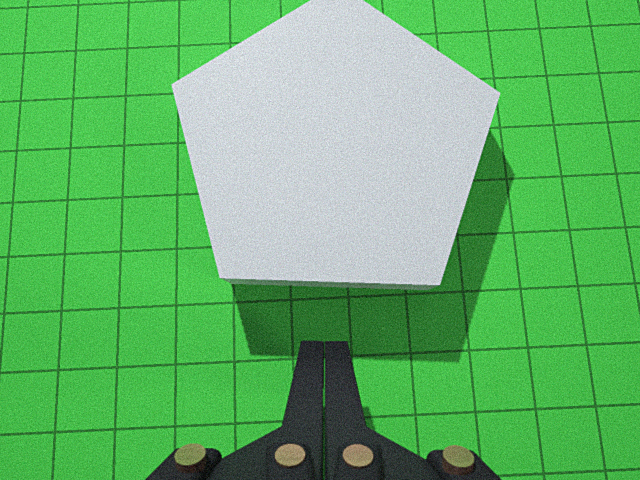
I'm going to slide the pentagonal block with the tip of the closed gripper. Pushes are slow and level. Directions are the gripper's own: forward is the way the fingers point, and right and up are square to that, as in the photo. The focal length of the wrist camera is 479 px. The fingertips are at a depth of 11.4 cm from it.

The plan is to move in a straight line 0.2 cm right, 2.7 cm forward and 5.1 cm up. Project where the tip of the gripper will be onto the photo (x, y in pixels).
[333, 144]

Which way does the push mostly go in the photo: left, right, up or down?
up

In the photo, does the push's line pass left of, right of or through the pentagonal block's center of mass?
Through it

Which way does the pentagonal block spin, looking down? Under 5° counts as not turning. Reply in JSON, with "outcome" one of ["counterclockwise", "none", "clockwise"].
{"outcome": "none"}

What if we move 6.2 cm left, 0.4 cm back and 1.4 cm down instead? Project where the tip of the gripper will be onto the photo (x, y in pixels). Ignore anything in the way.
[66, 430]
